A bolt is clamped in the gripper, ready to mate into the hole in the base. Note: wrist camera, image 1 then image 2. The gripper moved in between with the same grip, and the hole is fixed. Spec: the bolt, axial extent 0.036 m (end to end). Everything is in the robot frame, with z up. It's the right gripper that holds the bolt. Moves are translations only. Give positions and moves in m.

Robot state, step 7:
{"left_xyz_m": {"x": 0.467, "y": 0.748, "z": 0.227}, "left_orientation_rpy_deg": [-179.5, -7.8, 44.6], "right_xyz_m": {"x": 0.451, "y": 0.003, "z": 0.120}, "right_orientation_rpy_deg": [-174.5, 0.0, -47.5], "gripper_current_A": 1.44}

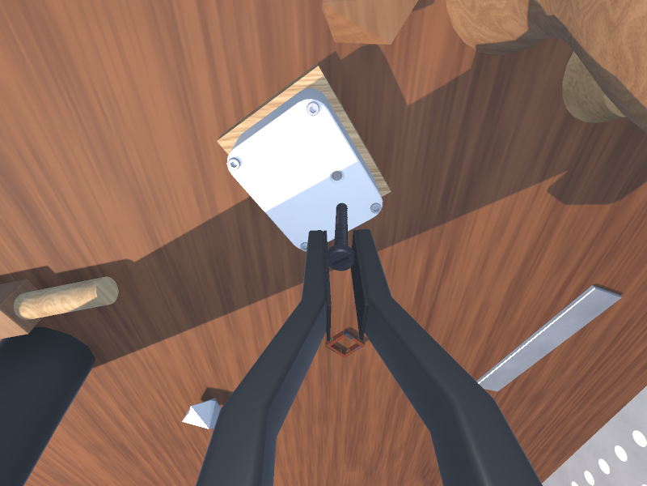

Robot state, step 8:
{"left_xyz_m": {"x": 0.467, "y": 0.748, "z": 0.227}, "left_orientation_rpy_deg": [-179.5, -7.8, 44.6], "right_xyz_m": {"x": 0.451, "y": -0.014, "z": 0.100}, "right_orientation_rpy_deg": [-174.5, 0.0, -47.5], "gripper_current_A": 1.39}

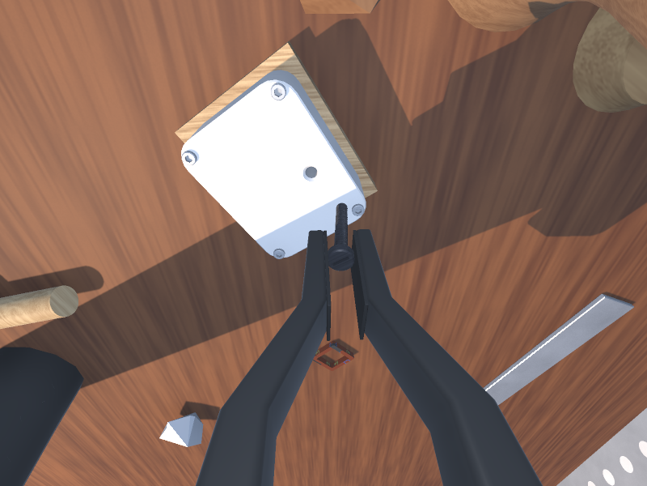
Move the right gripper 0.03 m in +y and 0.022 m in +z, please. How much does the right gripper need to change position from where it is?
{"x": 0.000, "y": 0.030, "z": 0.022}
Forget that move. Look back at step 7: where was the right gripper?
{"x": 0.451, "y": 0.003, "z": 0.120}
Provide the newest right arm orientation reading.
[-174.5, 0.0, -47.5]
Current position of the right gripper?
{"x": 0.451, "y": -0.014, "z": 0.100}
